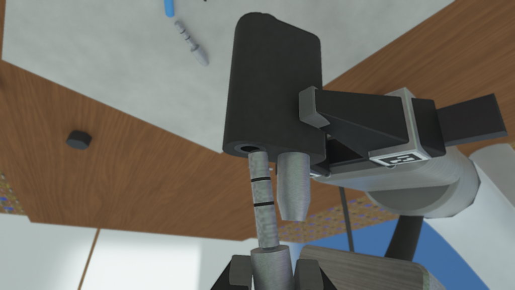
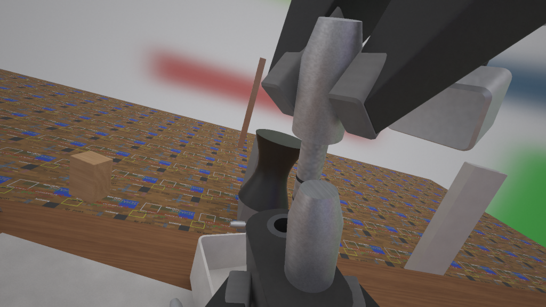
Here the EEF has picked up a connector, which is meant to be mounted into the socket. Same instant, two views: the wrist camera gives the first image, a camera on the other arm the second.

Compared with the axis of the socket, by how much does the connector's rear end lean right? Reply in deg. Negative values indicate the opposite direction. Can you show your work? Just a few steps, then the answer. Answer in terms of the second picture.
Tip at [299, 220]
50 mm back along its center line: [336, 34]
If it were straight, that would be at [315, 32]
The difference has a component of 18.0 px right
At about 5.08 px/mm, that's 18.0 / 5.08 = 3.5 mm
Its rear end leans asin(3.5 / 50) = 4° that way, so its tip points left
So: 4
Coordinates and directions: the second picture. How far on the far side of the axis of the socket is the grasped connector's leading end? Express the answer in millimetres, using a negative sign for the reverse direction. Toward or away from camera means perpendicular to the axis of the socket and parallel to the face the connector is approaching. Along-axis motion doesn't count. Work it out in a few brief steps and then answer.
The second picture: tip at [299, 220], socket at [285, 225]
The first picture: tip at [257, 151], socket at [250, 149]
Let g be the gap along the axis, d the offset away from the second picture's camera, and s the offset to the right in the second picture
s ≈ 4.1 mm
In the second picture it looks 1.6 mm out along the axis: 0.78 g + 0.63 d - 0.02 s = 1.6
In the first picture it looks 0.5 mm out along the axis: 0.95 g - 0.21 d - 0.23 s = 0.5
Solving: g = 1.7 mm, d = 0.6 mm
So: 0.6
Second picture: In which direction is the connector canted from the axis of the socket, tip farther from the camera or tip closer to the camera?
Farther
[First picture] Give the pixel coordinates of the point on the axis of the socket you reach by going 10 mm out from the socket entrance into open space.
[248, 177]
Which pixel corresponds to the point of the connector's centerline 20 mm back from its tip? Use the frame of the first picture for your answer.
[265, 213]
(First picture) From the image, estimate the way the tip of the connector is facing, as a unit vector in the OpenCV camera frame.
[-0.12, -0.96, 0.24]
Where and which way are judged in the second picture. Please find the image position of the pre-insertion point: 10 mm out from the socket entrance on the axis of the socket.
[286, 196]
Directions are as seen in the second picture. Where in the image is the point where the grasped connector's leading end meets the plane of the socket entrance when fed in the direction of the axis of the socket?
[298, 225]
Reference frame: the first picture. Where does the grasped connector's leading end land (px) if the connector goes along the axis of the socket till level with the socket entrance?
[257, 146]
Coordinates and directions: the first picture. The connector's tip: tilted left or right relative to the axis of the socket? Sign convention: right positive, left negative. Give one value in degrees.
-10
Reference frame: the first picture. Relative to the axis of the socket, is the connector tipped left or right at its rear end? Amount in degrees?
10° right
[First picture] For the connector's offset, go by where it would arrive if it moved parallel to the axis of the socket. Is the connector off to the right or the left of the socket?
It's off to the right.
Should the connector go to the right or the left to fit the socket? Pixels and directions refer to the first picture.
It should go to the left.
